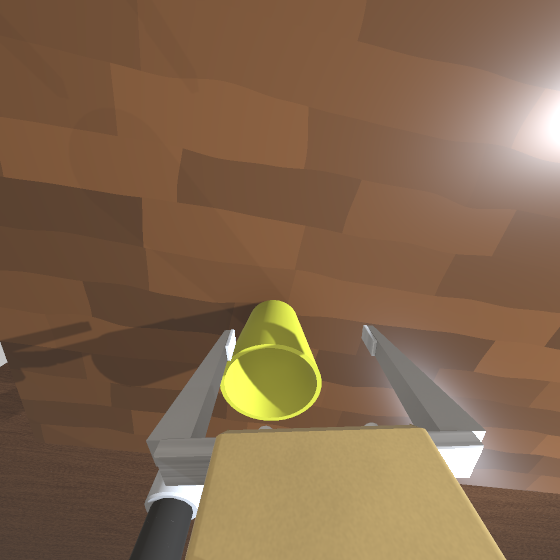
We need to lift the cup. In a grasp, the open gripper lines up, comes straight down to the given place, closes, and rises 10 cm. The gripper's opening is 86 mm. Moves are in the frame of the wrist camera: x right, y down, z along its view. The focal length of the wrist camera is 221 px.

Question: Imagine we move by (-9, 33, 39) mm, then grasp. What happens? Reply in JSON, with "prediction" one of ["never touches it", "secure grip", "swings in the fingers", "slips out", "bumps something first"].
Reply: {"prediction": "bumps something first"}

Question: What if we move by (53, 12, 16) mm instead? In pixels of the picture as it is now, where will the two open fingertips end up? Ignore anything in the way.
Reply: (310, 345) and (425, 342)

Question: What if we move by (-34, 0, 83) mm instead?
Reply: (218, 315) and (300, 313)

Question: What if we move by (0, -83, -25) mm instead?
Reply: (226, 200) and (378, 194)

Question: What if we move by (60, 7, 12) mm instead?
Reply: (320, 341) and (438, 337)
